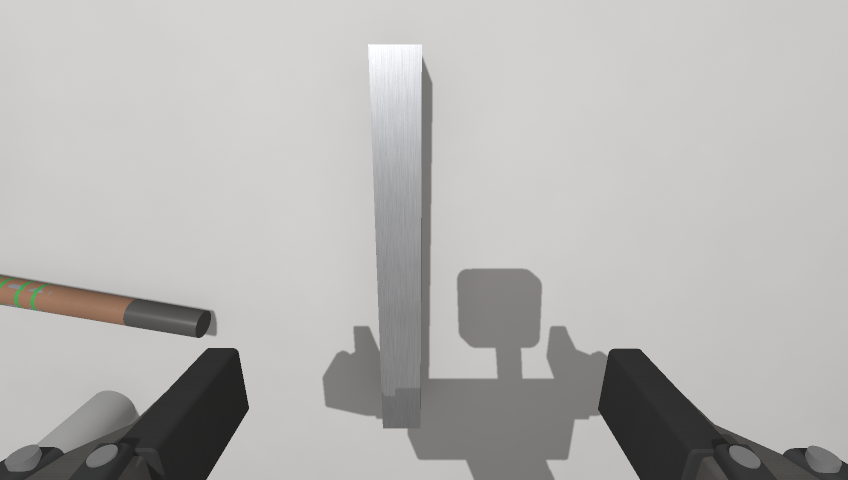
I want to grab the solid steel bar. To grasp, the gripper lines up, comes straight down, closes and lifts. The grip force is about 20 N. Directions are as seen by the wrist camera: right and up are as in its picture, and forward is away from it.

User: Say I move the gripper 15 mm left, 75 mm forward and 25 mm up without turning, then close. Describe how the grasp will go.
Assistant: The fingers miss it, and close on air.

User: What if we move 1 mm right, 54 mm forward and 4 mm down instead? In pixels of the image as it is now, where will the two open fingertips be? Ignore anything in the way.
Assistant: (306, 341) and (544, 341)

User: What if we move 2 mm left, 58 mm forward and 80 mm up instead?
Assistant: (302, 154) and (534, 155)

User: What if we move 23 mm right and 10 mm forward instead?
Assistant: (330, 368) and (659, 368)

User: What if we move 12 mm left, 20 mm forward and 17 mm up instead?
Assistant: (237, 308) and (539, 309)
